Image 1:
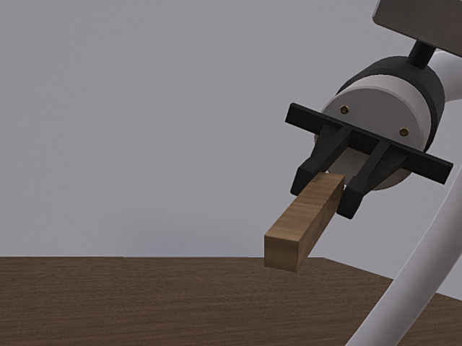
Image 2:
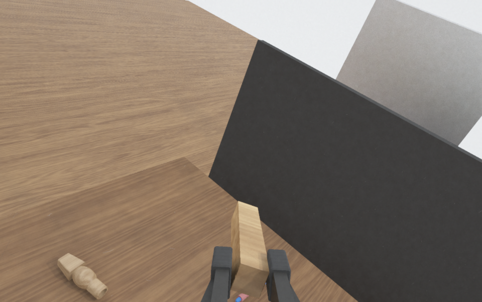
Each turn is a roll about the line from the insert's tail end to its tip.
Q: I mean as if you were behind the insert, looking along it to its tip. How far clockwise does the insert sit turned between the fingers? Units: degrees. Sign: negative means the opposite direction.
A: 16

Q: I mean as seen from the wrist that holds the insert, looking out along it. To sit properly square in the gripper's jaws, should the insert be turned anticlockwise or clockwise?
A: Anticlockwise

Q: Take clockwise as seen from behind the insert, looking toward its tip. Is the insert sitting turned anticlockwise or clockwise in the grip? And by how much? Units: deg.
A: Clockwise, 16°

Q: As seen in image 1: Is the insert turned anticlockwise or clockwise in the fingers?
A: Anticlockwise
